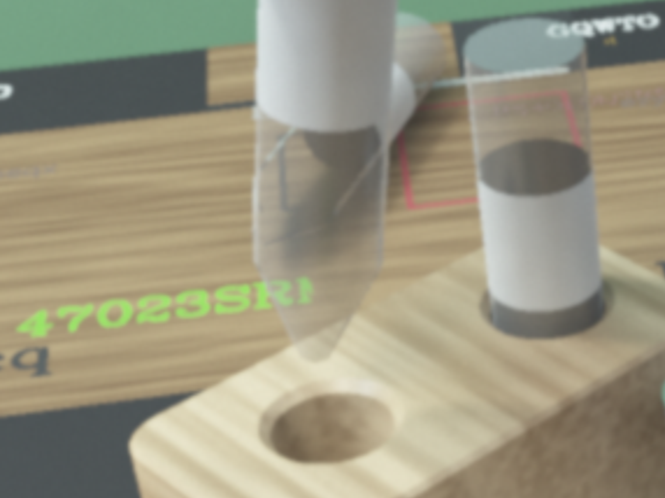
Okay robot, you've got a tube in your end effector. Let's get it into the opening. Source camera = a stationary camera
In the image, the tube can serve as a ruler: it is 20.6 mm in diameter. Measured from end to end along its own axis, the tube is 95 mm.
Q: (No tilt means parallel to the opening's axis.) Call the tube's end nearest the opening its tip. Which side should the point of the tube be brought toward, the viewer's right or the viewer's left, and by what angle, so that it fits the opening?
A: The viewer's right, 10°

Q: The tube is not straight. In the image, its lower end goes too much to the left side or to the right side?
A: left

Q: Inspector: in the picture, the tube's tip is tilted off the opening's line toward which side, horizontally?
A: Left

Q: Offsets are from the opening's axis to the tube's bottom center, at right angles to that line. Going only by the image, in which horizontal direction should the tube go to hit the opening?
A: Rightward
